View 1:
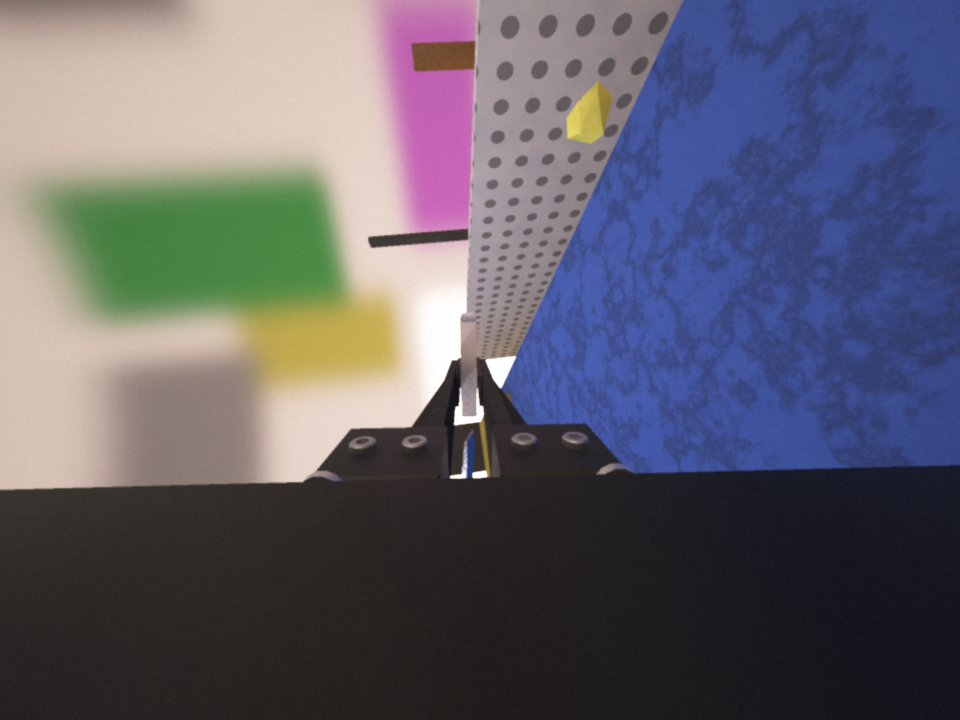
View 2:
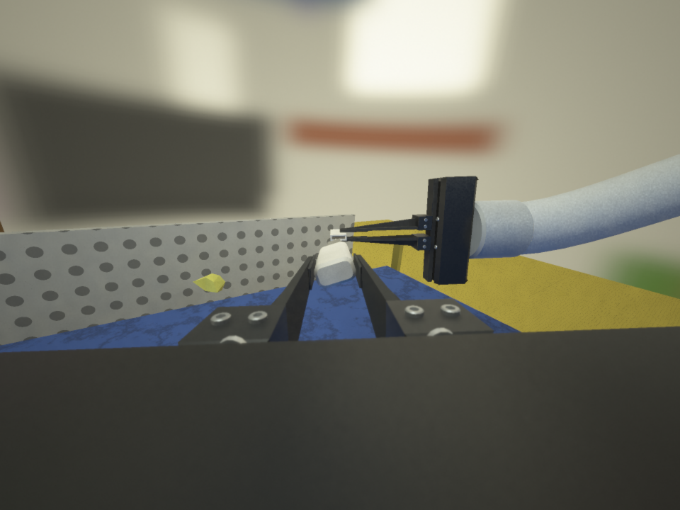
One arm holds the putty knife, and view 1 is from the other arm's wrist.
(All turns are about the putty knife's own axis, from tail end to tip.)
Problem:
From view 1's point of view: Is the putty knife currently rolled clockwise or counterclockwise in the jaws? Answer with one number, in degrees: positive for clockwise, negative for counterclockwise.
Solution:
16
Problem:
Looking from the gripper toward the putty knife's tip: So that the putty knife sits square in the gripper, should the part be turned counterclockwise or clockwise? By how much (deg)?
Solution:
16° clockwise
